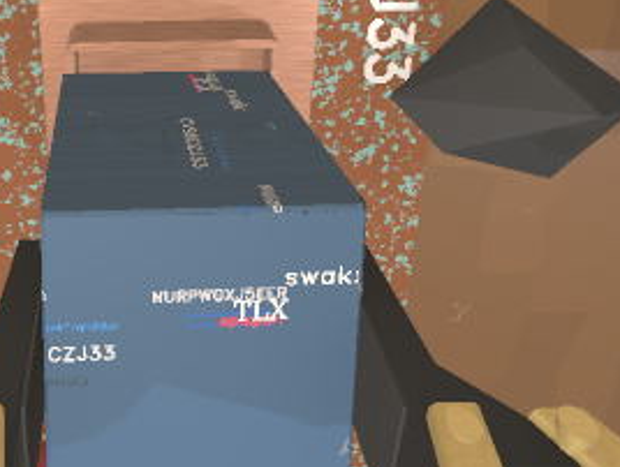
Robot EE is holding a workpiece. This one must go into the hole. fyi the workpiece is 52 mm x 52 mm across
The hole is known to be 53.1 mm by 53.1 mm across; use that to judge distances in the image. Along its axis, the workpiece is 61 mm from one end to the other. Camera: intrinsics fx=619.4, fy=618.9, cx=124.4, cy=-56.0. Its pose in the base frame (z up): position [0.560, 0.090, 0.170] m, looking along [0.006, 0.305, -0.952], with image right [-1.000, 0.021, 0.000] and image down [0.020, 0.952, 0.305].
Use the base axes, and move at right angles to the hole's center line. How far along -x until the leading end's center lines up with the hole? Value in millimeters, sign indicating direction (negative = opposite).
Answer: 3
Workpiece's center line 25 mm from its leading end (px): [176, 223]
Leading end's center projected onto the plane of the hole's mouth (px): [161, 135]
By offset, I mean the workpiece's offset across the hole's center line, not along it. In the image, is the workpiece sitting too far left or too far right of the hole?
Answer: Left
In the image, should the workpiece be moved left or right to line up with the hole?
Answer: Right
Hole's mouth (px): [173, 134]
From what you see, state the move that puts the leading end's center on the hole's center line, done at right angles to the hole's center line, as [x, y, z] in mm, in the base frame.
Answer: [-3.1, -0.2, 0.0]
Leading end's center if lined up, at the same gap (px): [176, 165]
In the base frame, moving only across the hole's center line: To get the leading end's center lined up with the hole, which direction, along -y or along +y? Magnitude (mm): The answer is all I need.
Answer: 0 mm
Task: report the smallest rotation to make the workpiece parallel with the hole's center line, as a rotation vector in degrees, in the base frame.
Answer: [-9, 2, 0]
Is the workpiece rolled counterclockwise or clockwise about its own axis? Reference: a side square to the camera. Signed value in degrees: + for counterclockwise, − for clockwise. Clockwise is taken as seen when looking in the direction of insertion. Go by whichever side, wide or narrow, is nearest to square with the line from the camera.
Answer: -11
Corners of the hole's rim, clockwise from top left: [74, 51], [272, 48], [263, 210], [82, 213]
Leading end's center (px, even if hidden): [164, 166]
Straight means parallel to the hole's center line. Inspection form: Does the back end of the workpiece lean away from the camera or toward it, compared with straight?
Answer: The back end leans 8° toward the camera.
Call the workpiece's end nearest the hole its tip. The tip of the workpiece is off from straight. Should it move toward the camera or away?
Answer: toward
